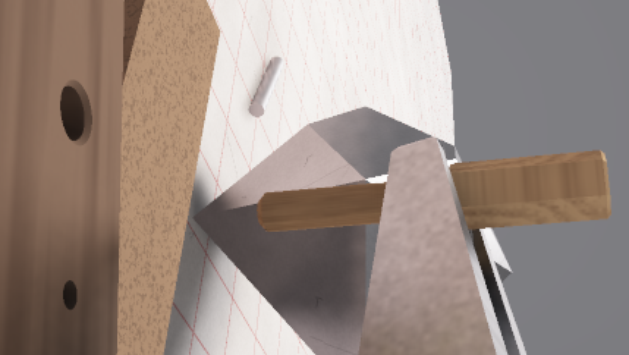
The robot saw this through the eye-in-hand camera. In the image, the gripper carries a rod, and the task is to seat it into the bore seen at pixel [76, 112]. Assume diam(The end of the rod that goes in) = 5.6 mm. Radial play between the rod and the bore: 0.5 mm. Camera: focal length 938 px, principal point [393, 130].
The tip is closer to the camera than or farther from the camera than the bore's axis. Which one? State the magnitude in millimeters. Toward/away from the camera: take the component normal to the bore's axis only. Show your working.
Tip at [261, 212], bore at [76, 112]
Gap along the axis ≈ 15.0 mm
Pushed straight in, it lands at [160, 222]
Its miss has a component of 71.8 px farther from the camera
Scale that way ≈ 3.2 px/mm
Offset = 71.8 / 3.2 = 22.4 mm
=> 22.4 mm farther
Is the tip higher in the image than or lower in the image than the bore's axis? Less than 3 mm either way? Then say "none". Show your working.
Tip at [261, 212], bore at [76, 112]
Gap along the axis ≈ 15.0 mm
Pushed straight in, it lands at [160, 222]
Its miss has a component of 117.6 px down in the image
Scale that way ≈ 7.55 px/mm
Offset = 117.6 / 7.55 = 15.6 mm
=> lower
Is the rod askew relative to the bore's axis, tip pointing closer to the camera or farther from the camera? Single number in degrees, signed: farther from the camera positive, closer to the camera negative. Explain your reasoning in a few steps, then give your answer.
If it were straight, the rod would be seen about 74° from end-on
It's seen about 72° from end-on
Its rear end leans 74 - 72 = 2° closer to the camera, so its tip points farther from the camera
=> 2
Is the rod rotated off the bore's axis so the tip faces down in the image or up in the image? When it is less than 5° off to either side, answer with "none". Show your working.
Tip at [261, 212]
30 mm back along its center line: [471, 195]
If it were straight, that would be at [471, 191]
The difference has a component of 2.8 px down in the image
At about 7.3 px/mm, that's 2.8 / 7.3 = 0.4 mm
Its rear end leans asin(0.4 / 30) = 1° that way, so its tip points up in the image
=> none
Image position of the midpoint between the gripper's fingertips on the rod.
[432, 169]
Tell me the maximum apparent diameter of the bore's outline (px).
55
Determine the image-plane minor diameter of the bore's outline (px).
26
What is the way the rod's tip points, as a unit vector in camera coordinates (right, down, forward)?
[-0.98, 0.10, 0.18]
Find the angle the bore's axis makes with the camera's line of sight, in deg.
64
